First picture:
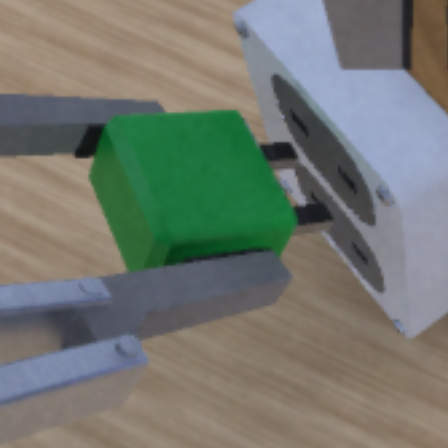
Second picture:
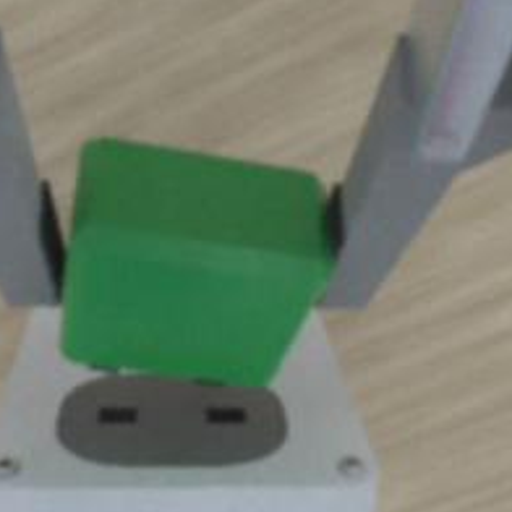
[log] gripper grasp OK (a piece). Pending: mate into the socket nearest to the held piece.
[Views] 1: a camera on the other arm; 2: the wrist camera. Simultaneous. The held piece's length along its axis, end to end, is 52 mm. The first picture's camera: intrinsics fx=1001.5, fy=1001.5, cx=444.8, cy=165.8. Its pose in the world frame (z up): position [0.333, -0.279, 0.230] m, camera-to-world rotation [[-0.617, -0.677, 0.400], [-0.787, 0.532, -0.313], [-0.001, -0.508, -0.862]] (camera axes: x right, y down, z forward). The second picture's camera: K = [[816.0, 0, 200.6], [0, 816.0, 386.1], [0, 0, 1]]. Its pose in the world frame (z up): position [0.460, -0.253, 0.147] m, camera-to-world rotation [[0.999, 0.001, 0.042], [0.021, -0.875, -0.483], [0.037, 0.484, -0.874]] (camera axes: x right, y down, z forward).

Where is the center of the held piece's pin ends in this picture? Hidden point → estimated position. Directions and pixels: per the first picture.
(310, 184)
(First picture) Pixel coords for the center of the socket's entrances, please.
(322, 151)
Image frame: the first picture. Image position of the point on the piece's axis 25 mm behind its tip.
(225, 194)
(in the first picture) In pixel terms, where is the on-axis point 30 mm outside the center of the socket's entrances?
(225, 213)
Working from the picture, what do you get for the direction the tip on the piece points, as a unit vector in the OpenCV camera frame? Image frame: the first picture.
[0.77, -0.08, 0.64]
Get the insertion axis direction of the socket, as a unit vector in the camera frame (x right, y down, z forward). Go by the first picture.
[0.79, -0.53, 0.31]
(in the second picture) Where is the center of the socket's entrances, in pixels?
(172, 415)
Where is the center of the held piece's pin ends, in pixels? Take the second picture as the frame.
(156, 371)
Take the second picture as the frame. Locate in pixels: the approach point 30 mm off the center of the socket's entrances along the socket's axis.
(173, 277)
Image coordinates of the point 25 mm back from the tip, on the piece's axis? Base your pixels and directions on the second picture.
(177, 300)
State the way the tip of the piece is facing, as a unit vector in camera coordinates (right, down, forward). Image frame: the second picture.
[-0.20, 0.49, 0.85]
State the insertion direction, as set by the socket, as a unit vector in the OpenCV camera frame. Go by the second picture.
[-0.02, 0.88, 0.48]
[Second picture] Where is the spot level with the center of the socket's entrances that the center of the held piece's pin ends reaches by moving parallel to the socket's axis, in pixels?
(156, 400)
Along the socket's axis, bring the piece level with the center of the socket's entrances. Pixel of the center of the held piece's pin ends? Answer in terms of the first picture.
(332, 170)
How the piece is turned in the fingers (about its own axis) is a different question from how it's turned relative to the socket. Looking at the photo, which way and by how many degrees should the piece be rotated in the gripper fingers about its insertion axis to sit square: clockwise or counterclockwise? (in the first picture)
counterclockwise, 3°
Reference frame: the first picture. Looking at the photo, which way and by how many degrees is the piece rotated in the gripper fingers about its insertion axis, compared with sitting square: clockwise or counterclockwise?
clockwise, 3°
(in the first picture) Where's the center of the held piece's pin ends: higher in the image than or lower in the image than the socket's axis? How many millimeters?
5.7 mm lower
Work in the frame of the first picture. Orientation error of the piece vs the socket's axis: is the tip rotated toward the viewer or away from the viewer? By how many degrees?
23° away
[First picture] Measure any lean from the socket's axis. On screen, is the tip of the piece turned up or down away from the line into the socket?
down
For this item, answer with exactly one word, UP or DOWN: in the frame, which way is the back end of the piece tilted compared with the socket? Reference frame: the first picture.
UP
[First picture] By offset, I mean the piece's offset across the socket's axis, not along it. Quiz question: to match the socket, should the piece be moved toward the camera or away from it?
Toward it
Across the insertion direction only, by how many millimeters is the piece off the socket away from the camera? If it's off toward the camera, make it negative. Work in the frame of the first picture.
+3.6 mm
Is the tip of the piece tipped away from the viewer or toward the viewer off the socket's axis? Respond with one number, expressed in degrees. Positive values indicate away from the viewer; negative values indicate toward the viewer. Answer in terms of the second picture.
31
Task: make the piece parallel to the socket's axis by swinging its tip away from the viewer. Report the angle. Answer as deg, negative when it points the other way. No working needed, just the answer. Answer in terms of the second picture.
-31
